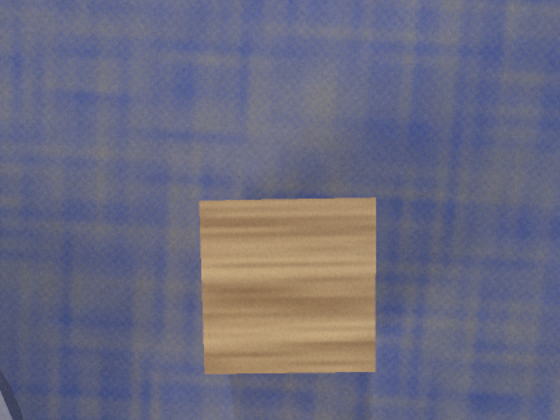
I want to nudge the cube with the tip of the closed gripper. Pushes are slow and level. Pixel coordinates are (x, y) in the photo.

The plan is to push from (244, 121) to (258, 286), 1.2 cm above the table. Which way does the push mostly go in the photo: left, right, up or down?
down

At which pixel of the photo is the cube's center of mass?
(288, 283)

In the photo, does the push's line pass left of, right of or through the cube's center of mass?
Left of it

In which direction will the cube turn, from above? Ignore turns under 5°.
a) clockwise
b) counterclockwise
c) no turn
b
